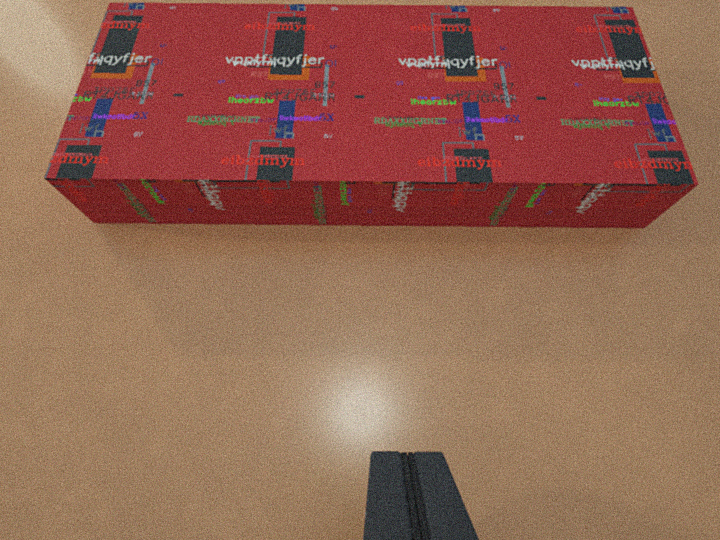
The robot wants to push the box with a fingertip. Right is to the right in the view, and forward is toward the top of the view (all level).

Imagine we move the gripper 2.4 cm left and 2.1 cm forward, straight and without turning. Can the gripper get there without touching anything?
Yes.

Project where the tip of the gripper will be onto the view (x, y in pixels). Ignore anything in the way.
(296, 389)
